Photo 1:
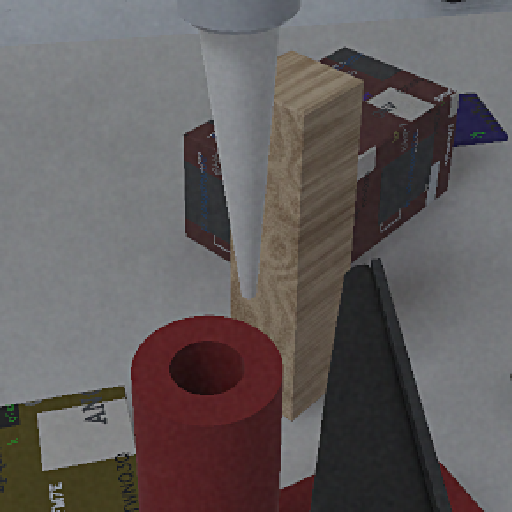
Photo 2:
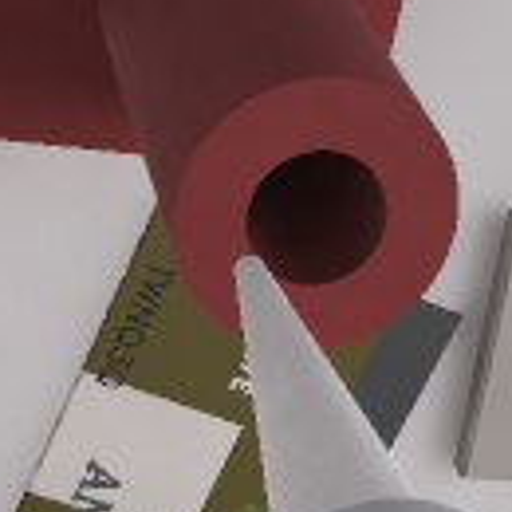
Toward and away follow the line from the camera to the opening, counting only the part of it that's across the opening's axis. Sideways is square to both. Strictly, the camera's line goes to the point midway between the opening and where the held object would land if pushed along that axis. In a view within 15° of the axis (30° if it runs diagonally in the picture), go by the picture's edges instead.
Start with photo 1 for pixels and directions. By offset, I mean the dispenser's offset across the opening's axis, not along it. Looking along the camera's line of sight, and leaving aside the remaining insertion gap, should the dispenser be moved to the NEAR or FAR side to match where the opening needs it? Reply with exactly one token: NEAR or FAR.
NEAR
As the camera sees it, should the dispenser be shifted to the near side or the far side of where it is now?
the near side
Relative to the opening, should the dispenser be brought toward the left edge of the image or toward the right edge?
It should be brought toward the left edge.
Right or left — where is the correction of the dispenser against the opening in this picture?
Left
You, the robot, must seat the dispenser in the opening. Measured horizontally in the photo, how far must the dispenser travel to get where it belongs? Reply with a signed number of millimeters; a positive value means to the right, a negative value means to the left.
-7 mm
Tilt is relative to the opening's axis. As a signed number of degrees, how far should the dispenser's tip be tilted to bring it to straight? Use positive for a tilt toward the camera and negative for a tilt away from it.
-1.5°
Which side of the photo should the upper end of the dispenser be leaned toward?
The right.
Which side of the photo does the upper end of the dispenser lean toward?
The left.
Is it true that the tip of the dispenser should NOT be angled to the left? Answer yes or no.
no
